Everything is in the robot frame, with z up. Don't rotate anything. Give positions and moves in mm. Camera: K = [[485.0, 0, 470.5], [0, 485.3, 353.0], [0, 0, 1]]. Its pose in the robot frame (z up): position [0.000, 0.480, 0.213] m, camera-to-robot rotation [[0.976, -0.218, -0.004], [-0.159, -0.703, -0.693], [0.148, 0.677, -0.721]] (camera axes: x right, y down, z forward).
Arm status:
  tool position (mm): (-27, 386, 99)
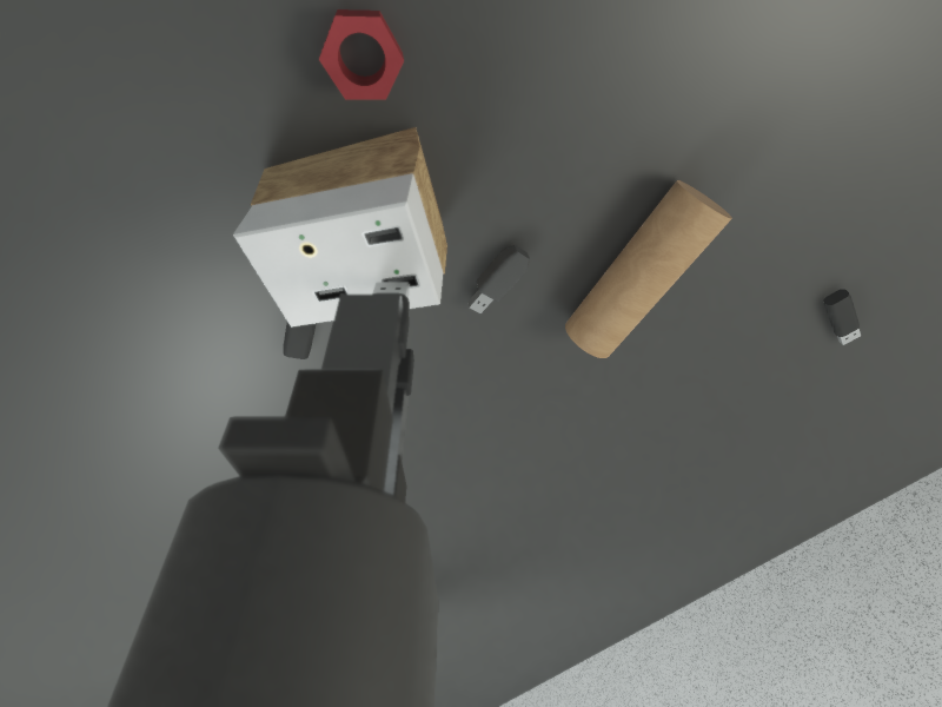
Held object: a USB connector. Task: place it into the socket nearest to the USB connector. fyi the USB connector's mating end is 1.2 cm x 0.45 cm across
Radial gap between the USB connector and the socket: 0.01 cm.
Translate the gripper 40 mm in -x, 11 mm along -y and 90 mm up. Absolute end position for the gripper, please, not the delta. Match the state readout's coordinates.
(-67, 375, 189)

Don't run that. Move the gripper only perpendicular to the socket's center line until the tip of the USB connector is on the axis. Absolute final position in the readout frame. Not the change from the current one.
(-24, 386, 99)
